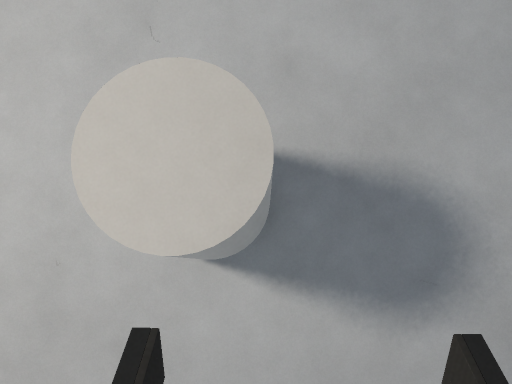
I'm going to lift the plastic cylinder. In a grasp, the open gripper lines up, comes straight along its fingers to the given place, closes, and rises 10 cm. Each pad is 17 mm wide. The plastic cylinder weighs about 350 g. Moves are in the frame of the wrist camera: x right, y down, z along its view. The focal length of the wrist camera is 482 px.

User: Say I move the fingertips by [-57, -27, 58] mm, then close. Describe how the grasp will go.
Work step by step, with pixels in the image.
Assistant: Open fingertips: [38, 225] and [227, 228]
Their height above the table: 89 mm
Way in: a finger hits the plastic cylinder at [222, 241].
Answer: A finger hits the plastic cylinder on the way in.

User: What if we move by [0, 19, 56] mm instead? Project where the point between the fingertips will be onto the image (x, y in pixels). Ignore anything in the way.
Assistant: [288, 355]

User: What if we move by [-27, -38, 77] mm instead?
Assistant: [217, 197]
